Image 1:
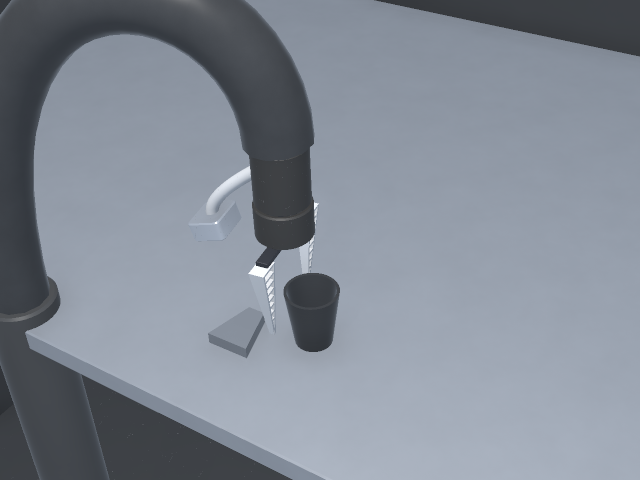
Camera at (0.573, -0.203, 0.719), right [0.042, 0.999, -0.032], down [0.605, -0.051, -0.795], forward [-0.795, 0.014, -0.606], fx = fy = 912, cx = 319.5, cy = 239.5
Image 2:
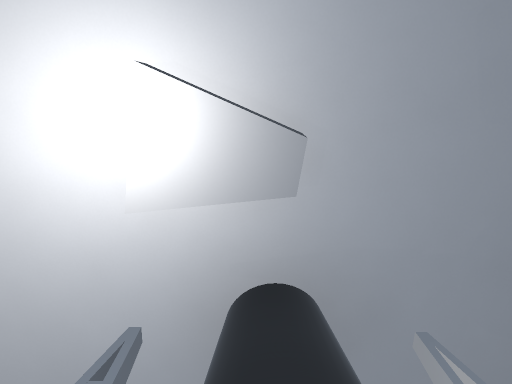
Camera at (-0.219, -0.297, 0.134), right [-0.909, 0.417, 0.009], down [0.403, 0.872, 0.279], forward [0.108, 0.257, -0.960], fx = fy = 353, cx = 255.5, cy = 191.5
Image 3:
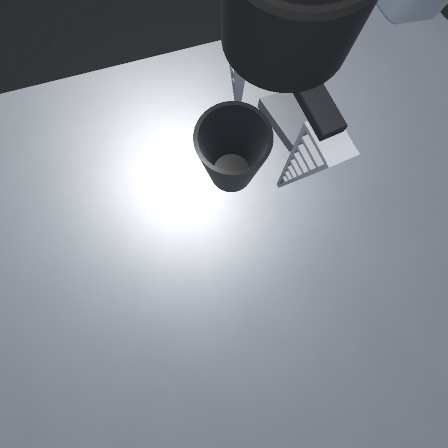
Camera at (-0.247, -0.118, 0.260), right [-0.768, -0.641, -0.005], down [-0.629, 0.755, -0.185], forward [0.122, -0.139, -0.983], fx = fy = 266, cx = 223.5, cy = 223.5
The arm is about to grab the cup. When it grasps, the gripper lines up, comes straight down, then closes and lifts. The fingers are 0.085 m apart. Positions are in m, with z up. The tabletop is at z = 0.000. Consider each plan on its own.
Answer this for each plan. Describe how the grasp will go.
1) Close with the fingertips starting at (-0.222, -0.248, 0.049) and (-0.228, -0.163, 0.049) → The fingers miss it, and close on air.
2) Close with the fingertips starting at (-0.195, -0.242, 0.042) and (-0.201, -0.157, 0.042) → It's held firmly, and lifts cleanly.
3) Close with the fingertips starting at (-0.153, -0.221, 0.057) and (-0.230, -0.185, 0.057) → It's held firmly, and lifts cleanly.
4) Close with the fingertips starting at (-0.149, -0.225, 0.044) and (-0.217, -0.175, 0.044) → It's held firmly, and lifts cleanly.
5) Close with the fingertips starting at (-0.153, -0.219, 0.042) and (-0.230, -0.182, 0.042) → It's held firmly, and lifts cleanly.
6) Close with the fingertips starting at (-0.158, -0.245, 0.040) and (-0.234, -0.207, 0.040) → It slips out as the fingers close.
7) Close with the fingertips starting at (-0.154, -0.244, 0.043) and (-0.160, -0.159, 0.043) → It slips out as the fingers close.
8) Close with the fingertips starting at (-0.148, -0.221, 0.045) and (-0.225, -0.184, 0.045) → It's held firmly, and lifts cleanly.
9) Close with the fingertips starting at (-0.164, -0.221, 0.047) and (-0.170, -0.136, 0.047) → A finger hits the cup on the way in.
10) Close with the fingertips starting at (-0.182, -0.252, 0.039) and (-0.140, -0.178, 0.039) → It slips out as the fingers close.
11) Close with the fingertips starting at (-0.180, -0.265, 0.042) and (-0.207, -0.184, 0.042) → A finger hits the cup on the way in.
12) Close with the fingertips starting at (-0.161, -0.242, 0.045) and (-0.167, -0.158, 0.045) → It slips out as the fingers close.
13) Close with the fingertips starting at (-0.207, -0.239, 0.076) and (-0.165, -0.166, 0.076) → The fingers miss it, and close on air.
